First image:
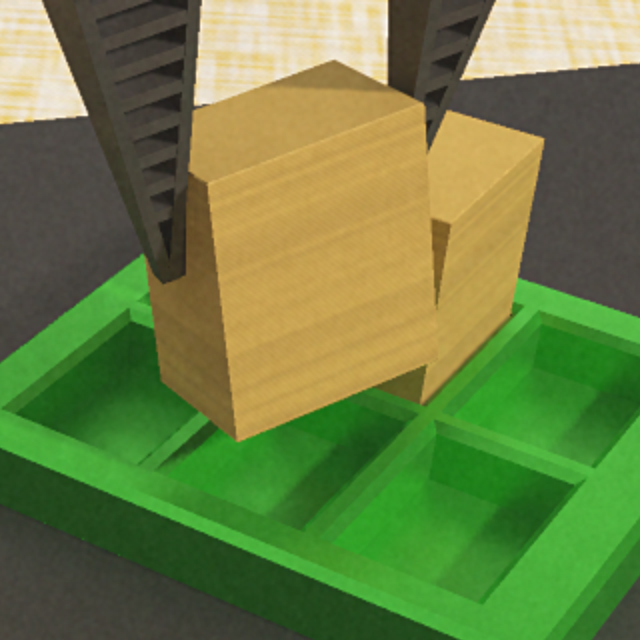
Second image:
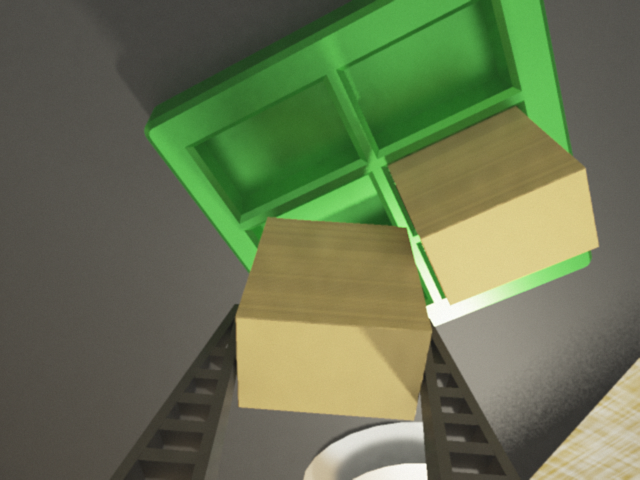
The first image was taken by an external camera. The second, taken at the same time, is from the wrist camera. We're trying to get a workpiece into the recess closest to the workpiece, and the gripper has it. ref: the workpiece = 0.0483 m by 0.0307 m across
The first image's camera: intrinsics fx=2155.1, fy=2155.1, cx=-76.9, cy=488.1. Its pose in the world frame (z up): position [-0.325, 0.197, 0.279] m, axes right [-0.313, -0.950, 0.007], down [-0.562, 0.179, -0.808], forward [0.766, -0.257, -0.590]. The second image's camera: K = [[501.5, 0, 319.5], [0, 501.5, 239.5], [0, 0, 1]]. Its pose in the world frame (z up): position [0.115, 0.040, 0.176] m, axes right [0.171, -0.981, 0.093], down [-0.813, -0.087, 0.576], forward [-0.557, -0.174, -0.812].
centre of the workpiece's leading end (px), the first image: (298, 371)
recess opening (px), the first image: (288, 441)
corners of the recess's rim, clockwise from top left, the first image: (166, 469), (279, 367), (407, 414), (299, 523)
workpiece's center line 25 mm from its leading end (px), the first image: (288, 266)
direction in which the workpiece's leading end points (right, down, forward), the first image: [0.18, 0.82, 0.54]
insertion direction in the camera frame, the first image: [-0.01, 0.81, 0.59]
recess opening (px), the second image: (326, 235)
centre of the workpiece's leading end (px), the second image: (334, 259)
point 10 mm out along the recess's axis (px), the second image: (329, 251)
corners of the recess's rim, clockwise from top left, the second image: (251, 232), (369, 177), (398, 239), (289, 286)
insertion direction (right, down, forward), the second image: [-0.09, -0.58, 0.81]
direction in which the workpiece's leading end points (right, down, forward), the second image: [0.05, -0.47, 0.88]
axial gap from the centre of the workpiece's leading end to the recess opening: 16.9 mm
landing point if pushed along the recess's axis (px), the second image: (329, 233)
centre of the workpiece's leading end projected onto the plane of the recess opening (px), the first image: (289, 438)
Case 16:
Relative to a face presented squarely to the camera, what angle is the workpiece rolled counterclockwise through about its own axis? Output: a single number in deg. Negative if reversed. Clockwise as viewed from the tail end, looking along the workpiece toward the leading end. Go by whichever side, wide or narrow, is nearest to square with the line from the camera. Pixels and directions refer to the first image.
30
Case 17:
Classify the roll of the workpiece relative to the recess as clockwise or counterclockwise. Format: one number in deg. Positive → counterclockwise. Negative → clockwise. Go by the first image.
-29
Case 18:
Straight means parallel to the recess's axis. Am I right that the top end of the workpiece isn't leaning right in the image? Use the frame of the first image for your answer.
Yes
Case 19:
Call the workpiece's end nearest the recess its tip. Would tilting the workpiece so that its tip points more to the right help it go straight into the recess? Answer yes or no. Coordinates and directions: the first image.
no
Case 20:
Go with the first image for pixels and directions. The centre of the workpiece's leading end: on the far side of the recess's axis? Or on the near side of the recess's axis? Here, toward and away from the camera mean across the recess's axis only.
far side
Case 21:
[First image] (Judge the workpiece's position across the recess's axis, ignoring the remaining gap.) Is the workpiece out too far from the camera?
Yes
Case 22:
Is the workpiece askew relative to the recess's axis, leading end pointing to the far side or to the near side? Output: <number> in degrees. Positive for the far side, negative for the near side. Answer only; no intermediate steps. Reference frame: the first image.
-1
